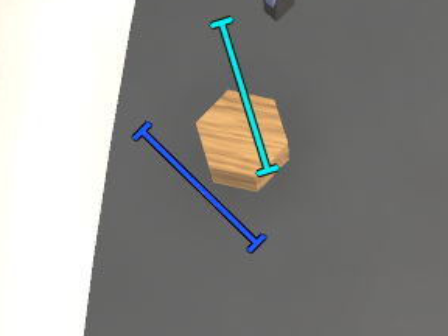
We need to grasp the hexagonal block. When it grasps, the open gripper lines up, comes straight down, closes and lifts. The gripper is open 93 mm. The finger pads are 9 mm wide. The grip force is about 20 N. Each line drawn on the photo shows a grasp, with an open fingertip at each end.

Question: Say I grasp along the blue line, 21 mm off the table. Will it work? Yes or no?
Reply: No
